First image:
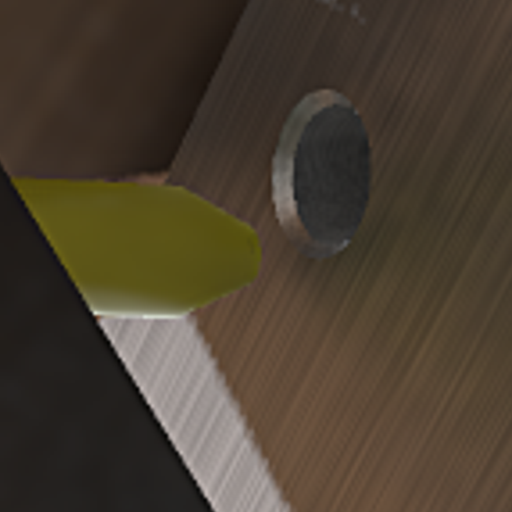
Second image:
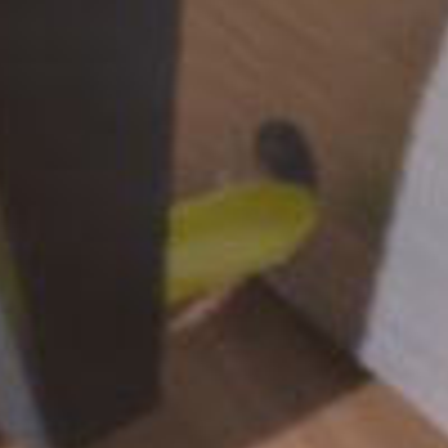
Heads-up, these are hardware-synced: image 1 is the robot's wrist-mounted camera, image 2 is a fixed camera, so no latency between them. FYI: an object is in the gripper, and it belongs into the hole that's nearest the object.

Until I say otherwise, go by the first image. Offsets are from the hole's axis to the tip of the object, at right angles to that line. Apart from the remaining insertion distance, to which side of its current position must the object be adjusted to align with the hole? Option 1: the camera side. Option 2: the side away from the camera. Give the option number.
1
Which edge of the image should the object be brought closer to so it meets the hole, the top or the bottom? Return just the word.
top
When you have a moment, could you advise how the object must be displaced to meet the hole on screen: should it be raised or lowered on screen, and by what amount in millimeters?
Raised, 4.1 mm
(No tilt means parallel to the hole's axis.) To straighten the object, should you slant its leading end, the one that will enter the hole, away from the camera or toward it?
away
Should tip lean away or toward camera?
away
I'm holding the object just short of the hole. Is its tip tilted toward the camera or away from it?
Toward the camera.
